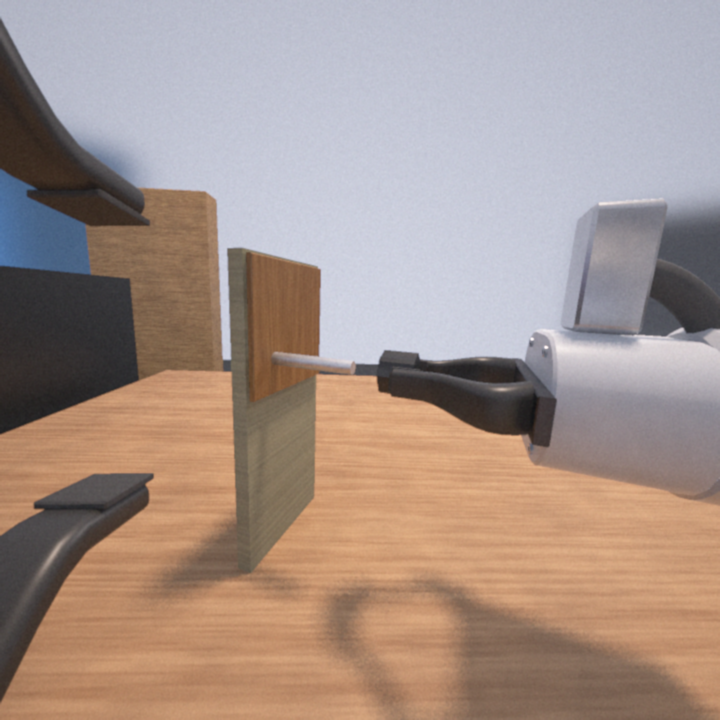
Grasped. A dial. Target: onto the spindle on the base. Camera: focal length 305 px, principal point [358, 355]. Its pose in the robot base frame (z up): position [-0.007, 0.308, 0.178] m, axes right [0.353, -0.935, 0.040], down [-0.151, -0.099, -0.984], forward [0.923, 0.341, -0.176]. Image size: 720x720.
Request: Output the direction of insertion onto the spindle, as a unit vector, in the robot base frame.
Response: [0.00, 1.00, 0.00]

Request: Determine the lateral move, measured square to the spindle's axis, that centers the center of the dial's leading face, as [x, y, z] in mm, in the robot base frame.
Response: [0.0, 0.0, -0.1]

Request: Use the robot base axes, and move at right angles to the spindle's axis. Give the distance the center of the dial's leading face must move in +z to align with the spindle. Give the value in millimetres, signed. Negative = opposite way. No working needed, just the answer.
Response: -0.1

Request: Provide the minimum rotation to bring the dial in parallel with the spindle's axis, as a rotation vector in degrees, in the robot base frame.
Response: [0, 0, 0]
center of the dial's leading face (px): [382, 371]
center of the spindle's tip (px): [353, 367]
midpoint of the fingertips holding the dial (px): [397, 375]
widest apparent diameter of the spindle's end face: 14 px
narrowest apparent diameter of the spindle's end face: 5 px
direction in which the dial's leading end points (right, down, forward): [-0.93, -0.10, 0.34]
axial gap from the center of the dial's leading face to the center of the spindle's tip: 18.4 mm
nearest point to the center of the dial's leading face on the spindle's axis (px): [382, 371]
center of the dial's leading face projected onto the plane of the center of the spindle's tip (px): [353, 367]
